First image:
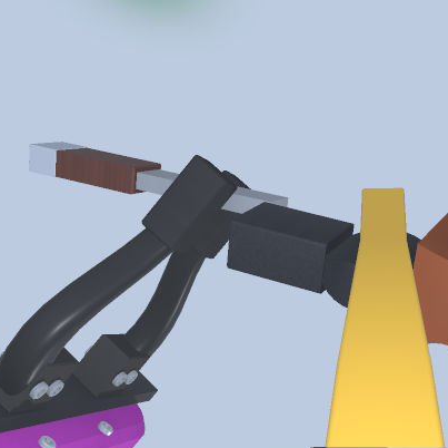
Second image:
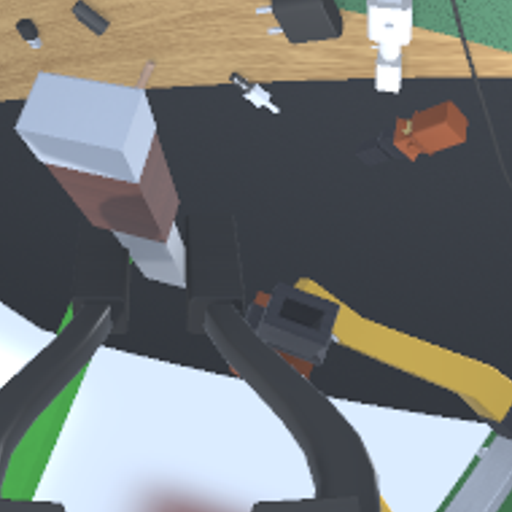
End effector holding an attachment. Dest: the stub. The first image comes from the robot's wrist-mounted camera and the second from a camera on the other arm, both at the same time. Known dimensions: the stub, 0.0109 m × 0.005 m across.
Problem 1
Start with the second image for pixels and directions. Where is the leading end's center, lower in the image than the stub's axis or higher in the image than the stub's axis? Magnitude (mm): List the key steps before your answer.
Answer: Leading end at (302, 314), stub at (169, 273)
Gap along the axis ≈ 9.5 mm
Pushed straight on, it lands at (305, 307)
Its miss has a component of 40.1 px toward the bottom of the picture
Scale that way ≈ 3.94 px/mm
Offset = 40.1 / 3.94 = 10.2 mm
Final answer: Lower, 10.2 mm

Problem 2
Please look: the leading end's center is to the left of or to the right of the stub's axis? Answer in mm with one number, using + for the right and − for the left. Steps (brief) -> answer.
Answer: Leading end at (302, 314), stub at (169, 273)
Gap along the axis ≈ 9.5 mm
Pushed straight on, it lands at (305, 307)
Its miss has a component of 135.1 px to the right
Scale that way ≈ 4.03 px/mm
Offset = 135.1 / 4.03 = 33.5 mm
Final answer: 33.5

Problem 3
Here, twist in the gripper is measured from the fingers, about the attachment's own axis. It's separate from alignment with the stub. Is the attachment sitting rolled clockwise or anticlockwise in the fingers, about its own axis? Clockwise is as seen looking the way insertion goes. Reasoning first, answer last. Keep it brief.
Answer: Across its leading end, its midline runs from (269, 301) to (334, 325)
Square in the fingers, that would run from (274, 293) to (329, 334)
So it's rolled about 17° clockwise
Final answer: Clockwise

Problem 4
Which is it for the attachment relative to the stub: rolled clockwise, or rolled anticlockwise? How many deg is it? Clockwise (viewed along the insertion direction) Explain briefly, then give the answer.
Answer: Across its leading end, its midline runs from (269, 301) to (334, 325)
Matched to the stub, that would run from (268, 305) to (335, 322)
So it's rolled about 6° anticlockwise
Final answer: Anticlockwise, 6°

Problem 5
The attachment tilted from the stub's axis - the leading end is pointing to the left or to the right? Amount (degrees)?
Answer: Right, 4°

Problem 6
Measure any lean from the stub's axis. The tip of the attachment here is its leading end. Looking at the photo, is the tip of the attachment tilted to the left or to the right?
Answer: To the right.
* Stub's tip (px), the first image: (278, 208)
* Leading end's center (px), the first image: (245, 233)
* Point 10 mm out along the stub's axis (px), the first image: (310, 215)
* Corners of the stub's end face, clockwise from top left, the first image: (270, 202), (288, 197), (286, 214), (268, 219)
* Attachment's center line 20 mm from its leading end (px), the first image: (322, 253)
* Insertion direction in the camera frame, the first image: [-0.90, -0.23, 0.37]
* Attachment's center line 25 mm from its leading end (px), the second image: (289, 329)
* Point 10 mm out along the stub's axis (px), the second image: (174, 282)
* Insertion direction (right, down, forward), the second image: [-0.15, -0.35, -0.92]
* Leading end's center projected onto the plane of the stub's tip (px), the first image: (212, 225)

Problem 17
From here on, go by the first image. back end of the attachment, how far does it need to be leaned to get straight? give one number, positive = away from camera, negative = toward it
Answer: -4°

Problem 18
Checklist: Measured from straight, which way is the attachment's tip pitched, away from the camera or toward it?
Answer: The tip is pitched 4° toward the camera.
